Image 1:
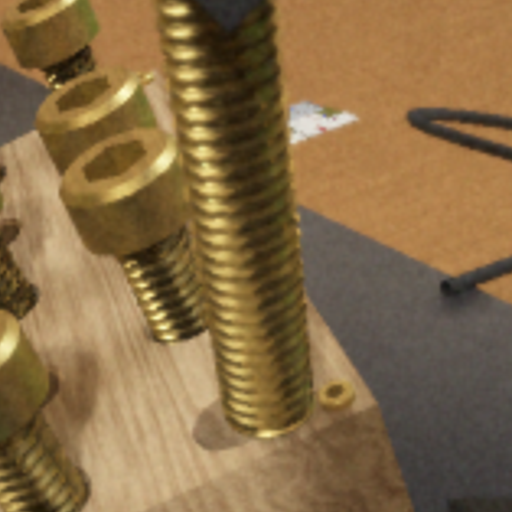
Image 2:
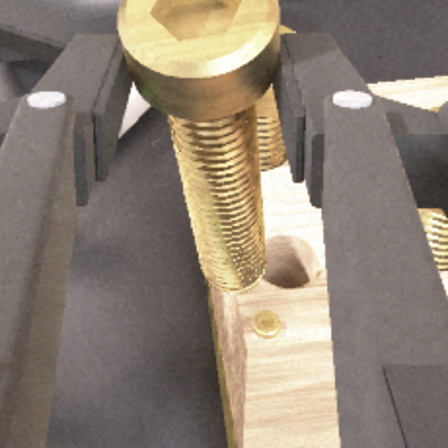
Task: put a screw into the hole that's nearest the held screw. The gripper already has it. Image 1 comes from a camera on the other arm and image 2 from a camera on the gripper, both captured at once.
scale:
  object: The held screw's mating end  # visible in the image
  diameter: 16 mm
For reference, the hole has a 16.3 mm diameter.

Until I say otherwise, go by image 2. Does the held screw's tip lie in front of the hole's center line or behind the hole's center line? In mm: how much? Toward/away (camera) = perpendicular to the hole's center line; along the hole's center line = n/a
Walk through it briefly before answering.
Image 2: tip at (233, 263), hole at (286, 257)
Image 1: tip at (269, 408), hole at (231, 415)
Let g be the gap along the axis, d the offset away from image 2's camera, and s the offset to the right in image 2
s ≈ -12.8 mm
In image 2 it looks -2.9 mm out along the axis: 0.58 g + 0.81 d + 0.04 s = -2.9
In image 1 it looks 6.2 mm across the axis (right is positive): -0.97 d + 0.23 s = 6.2
Solving: g = 9.0 mm, d = -9.4 mm
Answer: in front, 9.4 mm
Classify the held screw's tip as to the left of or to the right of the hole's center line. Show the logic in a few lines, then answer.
Tip at (233, 263), hole at (286, 257)
Gap along the axis ≈ 9.1 mm
Pushed straight in, it lands at (233, 285)
Its miss has a component of 51.8 px to the left
Scale that way ≈ 4.04 px/mm
Offset = 51.8 / 4.04 = 12.8 mm
Answer: left
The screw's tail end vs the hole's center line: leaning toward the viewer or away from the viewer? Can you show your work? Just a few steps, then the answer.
Tip at (233, 263)
50 mm back along its center line: (218, 156)
If it were straight, that would be at (237, 115)
The difference has a component of 38.8 px toward the viewer
At about 3.71 px/mm, that's 38.8 / 3.71 = 10.5 mm
Its tail end leans asin(10.5 / 50) = 12° that way, so its tip points away from the viewer
Answer: toward
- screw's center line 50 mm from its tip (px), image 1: (233, 140)
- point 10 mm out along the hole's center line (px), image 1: (213, 374)
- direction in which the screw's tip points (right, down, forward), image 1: [0.18, 0.67, 0.72]
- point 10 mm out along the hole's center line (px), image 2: (289, 233)
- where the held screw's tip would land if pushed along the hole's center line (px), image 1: (285, 446)
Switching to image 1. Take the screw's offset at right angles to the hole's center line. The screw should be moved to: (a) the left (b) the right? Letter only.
a
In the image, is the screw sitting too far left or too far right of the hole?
Right
